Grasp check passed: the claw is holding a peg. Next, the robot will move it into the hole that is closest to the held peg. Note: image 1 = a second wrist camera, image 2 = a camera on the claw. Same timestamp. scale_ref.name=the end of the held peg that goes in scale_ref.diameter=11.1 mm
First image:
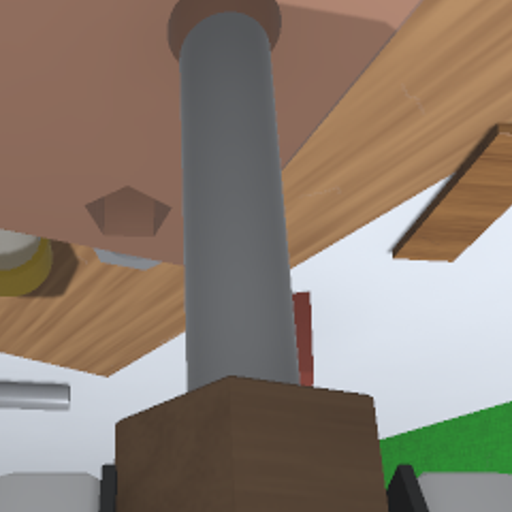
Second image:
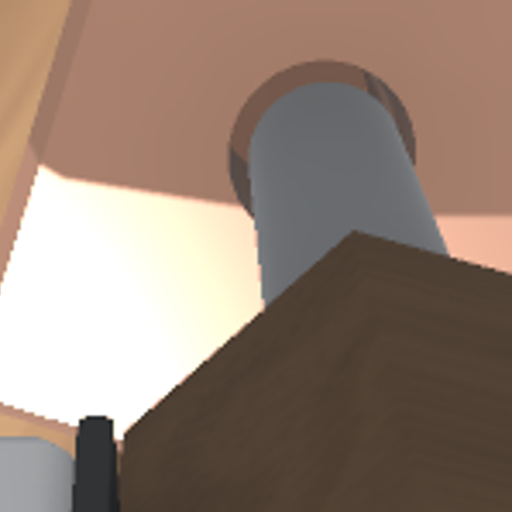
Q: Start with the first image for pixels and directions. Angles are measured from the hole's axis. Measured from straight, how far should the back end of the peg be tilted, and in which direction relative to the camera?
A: 7°, away from the camera
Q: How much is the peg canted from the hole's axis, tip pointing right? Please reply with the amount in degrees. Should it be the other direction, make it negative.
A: -2
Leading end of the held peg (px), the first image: (224, 58)
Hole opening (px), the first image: (223, 31)
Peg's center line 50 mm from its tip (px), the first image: (245, 433)
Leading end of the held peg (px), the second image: (324, 158)
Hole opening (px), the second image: (322, 156)
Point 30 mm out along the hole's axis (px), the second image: (371, 247)
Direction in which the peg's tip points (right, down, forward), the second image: [0.00, -0.45, 0.89]
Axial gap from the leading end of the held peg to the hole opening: 3 mm
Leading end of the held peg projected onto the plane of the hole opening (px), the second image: (320, 150)
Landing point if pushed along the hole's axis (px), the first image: (224, 35)
